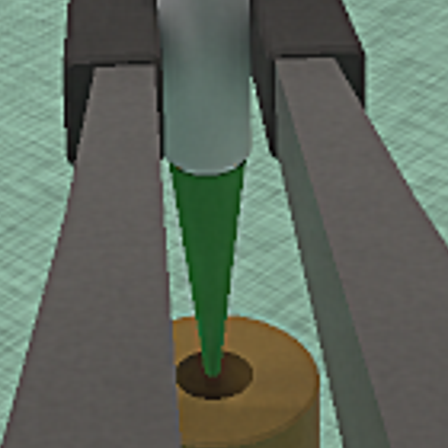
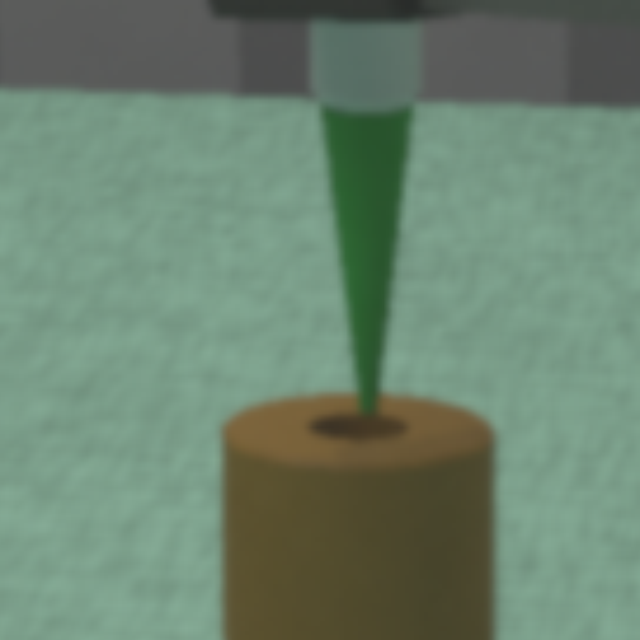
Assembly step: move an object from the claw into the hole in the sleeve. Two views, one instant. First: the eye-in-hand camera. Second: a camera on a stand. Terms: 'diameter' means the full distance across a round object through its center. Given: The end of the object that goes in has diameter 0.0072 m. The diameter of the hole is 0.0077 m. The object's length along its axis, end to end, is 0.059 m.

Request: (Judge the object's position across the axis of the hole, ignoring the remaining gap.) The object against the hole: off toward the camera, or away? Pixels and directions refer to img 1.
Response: toward the camera
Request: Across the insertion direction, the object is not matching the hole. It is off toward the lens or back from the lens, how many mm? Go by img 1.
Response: Toward the lens, 1.6 mm.
